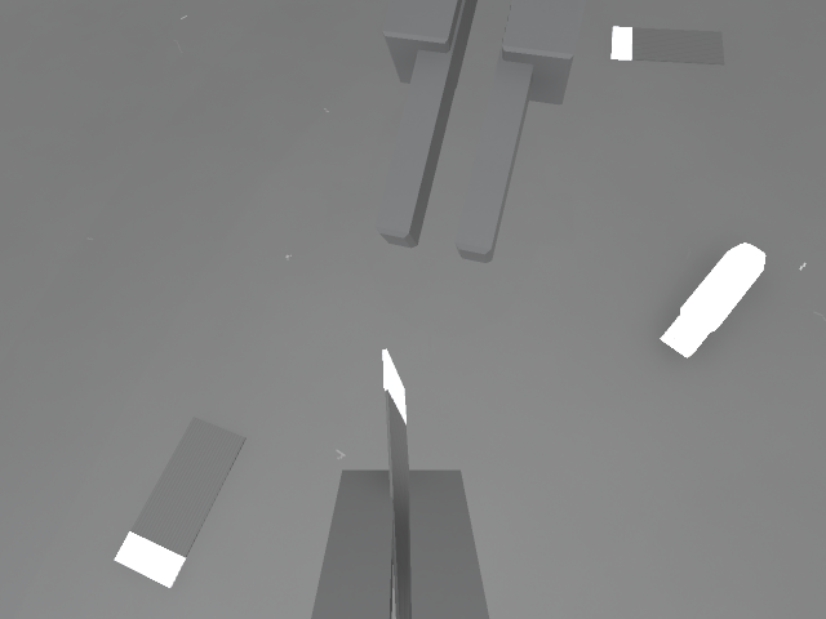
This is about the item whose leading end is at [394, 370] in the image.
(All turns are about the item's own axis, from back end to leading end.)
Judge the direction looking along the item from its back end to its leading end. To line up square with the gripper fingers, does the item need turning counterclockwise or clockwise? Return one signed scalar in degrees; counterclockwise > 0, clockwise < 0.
-10

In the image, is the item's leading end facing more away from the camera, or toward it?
away

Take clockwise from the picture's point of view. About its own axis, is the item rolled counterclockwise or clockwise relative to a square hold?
counterclockwise
